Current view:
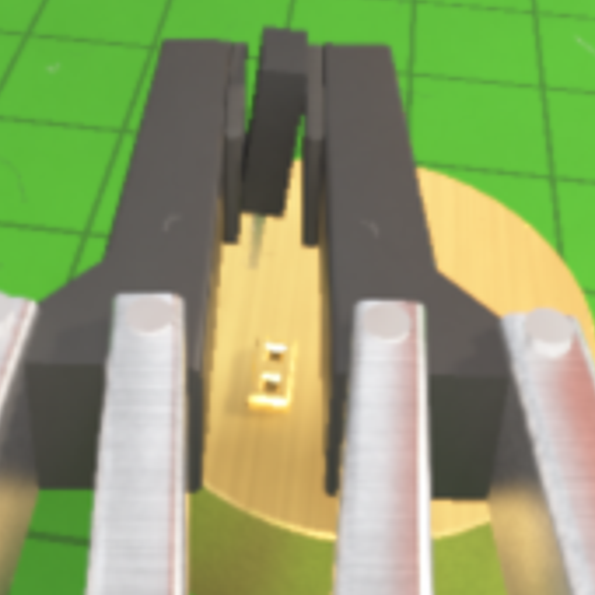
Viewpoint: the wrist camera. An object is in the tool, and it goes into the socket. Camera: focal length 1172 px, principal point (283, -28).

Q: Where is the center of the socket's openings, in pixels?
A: (272, 368)
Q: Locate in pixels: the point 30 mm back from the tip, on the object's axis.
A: (280, 74)
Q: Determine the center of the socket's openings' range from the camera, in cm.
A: 17.3 cm
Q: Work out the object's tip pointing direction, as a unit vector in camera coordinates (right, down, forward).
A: [-0.13, 0.89, 0.44]
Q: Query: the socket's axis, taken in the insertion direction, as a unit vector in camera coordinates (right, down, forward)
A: [-0.04, 0.84, 0.54]
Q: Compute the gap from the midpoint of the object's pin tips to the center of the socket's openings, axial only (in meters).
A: 0.011 m
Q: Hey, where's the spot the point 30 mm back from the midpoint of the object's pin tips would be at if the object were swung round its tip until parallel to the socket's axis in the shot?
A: (258, 89)
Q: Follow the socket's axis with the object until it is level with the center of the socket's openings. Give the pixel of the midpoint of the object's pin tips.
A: (251, 308)
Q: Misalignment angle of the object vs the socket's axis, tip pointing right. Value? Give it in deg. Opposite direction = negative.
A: -5
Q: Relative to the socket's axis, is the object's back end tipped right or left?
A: right
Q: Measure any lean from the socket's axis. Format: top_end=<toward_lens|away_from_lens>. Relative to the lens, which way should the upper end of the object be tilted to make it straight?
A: top_end=toward_lens
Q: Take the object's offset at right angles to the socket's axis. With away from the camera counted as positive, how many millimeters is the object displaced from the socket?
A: 11 mm
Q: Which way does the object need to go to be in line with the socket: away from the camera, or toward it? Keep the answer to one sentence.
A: It needs to go toward the camera.
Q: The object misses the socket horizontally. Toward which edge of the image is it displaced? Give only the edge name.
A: left
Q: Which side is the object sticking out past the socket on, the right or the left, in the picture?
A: left
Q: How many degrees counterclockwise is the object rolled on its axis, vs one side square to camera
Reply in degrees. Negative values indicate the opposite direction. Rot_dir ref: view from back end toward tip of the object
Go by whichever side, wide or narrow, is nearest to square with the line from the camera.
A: 4
